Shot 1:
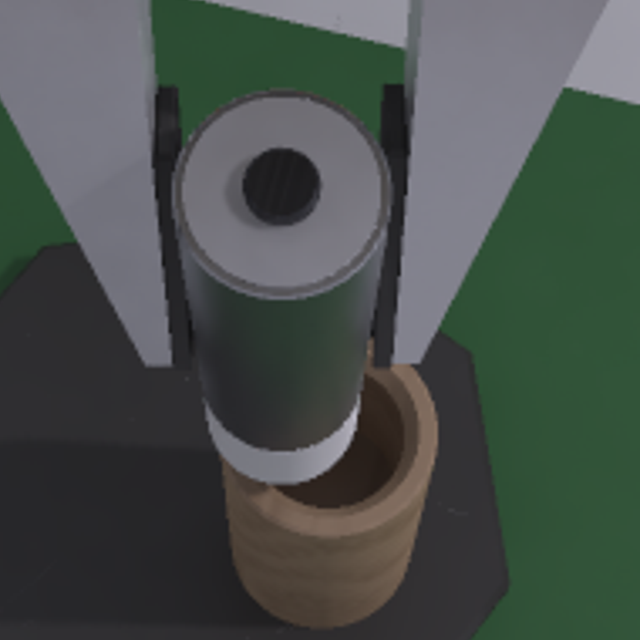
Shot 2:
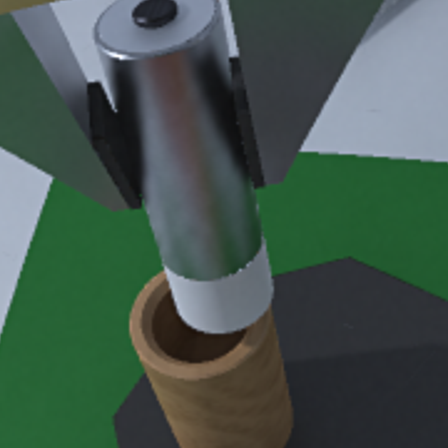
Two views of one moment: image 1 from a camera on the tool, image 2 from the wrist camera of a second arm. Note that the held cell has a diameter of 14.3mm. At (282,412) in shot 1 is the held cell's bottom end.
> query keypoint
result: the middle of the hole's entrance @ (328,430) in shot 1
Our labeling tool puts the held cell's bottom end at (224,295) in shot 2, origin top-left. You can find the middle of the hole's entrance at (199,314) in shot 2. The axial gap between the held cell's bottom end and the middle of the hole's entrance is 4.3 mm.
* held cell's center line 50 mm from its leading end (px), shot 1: (281,191)
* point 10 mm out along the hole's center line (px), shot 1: (331,390)
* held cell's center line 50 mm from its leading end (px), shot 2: (156,16)
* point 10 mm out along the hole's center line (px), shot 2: (187,277)
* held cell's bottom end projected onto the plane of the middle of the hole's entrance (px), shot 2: (229,311)
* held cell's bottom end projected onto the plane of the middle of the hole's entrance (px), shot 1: (282,428)
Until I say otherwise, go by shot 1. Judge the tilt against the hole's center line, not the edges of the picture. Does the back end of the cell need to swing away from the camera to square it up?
Yes
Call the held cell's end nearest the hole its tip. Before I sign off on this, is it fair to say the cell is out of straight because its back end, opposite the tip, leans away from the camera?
No
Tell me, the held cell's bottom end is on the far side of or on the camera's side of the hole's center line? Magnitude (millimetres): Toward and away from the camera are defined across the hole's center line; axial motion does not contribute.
far side, 0.1 mm
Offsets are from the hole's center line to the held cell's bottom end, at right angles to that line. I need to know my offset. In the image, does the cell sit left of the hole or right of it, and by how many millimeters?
Left of it, 4.5 mm
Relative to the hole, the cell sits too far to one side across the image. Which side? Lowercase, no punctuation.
left
